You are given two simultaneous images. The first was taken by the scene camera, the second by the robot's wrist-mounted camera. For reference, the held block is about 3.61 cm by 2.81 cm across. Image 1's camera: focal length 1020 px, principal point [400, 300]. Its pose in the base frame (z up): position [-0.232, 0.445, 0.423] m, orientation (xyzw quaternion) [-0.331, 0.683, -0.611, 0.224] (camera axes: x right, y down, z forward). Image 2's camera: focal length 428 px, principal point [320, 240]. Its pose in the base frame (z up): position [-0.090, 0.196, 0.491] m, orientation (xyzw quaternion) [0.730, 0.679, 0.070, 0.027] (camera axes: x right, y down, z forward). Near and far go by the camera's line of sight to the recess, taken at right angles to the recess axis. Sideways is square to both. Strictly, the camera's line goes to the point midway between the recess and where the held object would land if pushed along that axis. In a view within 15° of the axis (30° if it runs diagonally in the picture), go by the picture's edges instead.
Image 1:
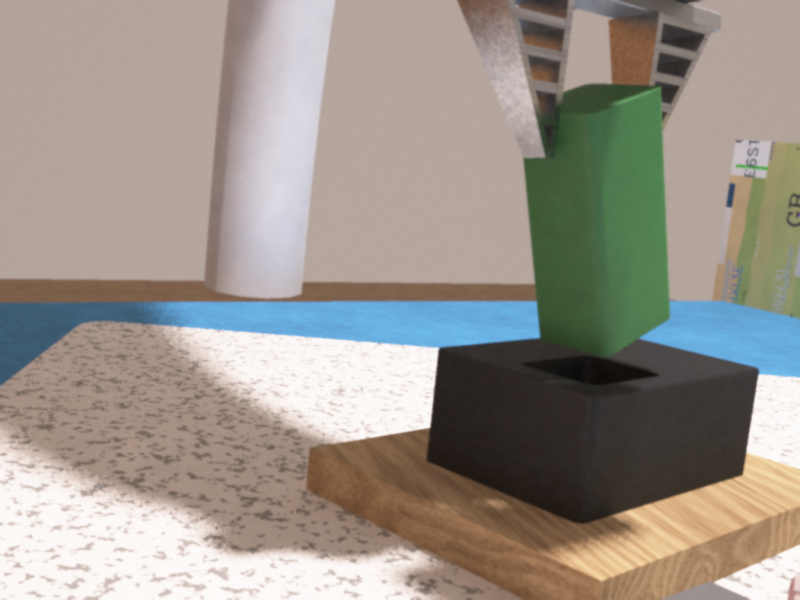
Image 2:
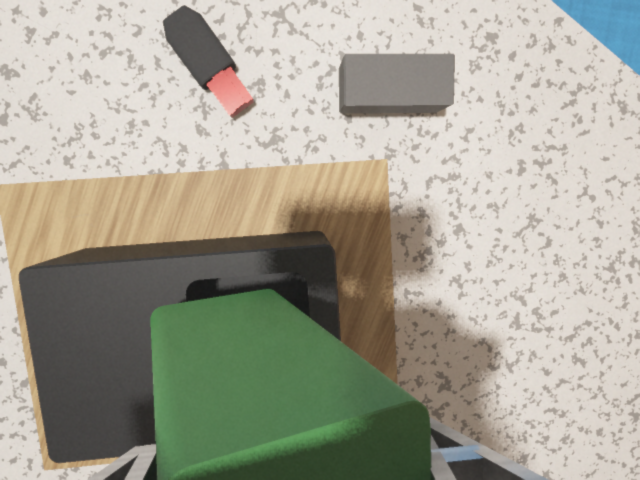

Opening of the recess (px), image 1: [591, 369]
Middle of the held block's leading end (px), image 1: [605, 327]
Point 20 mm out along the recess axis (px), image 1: [599, 307]
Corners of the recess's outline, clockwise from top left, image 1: [515, 363], [588, 354], [665, 375], [594, 386]
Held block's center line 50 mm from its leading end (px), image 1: [595, 177]
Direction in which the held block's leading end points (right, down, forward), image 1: [0.13, 0.92, 0.36]
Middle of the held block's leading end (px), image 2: [221, 344]
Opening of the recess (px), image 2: [250, 322]
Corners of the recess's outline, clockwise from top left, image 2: [184, 280], [306, 271], [313, 361], [194, 372]
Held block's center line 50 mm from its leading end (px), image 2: [267, 434]
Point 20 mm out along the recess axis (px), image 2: [243, 345]
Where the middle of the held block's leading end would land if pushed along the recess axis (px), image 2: [228, 329]
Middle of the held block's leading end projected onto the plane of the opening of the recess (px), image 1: [600, 366]
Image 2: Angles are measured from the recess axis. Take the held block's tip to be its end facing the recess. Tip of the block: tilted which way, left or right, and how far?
17° to the left
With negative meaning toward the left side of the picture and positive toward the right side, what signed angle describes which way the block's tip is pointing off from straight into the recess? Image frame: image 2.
-17°
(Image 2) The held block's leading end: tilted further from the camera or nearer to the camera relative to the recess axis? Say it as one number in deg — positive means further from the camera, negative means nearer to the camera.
8
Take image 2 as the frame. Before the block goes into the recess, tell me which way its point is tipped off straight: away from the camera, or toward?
Away
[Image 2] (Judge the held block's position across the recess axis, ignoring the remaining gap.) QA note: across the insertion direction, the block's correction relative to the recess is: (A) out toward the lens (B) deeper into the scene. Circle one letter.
A
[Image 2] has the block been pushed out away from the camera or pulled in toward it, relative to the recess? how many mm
pushed out away from the camera, 4 mm
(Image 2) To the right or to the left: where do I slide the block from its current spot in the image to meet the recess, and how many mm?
To the right, 6 mm
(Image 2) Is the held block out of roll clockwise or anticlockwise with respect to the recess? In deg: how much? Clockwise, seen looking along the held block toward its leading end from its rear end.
0 degrees
